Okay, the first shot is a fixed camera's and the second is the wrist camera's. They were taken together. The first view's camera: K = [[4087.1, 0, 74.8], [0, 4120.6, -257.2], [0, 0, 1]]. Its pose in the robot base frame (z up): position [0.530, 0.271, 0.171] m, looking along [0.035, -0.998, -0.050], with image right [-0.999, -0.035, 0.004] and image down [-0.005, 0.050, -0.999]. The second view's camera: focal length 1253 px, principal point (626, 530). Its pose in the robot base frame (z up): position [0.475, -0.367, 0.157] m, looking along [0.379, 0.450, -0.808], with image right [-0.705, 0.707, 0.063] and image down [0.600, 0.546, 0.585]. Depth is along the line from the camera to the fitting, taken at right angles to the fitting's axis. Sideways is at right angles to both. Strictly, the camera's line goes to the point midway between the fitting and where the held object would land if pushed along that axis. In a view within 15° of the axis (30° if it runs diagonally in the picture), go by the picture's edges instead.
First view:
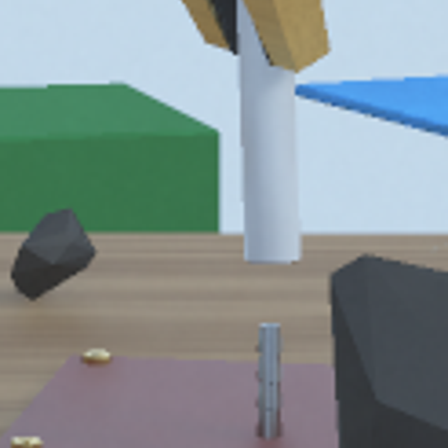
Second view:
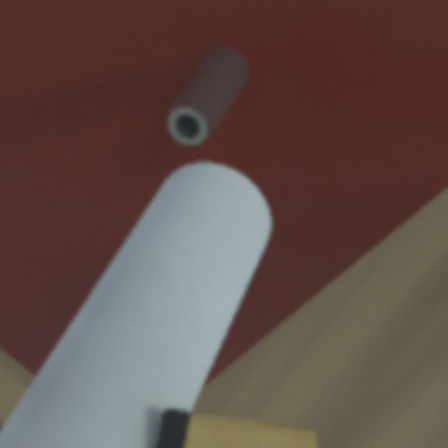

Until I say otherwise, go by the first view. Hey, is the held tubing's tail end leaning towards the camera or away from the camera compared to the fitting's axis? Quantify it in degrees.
0°
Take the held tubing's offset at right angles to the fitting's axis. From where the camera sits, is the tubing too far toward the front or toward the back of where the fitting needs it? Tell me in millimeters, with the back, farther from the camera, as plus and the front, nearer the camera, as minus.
-5 mm
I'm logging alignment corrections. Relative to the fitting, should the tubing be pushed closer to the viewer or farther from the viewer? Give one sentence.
It should be pushed farther from the viewer.
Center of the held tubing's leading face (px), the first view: (272, 260)
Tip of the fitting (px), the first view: (270, 325)
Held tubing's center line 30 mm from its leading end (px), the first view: (266, 66)
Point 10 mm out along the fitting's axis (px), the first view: (270, 261)
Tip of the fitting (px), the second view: (187, 126)
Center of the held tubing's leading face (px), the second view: (215, 214)
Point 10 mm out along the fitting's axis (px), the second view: (159, 168)
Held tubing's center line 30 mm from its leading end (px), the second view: (104, 417)
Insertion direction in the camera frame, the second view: [-0.06, -0.59, 0.81]
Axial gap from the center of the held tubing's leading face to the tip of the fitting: 11 mm
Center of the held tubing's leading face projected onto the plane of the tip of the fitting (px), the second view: (241, 165)
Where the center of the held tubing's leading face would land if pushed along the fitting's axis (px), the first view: (272, 331)
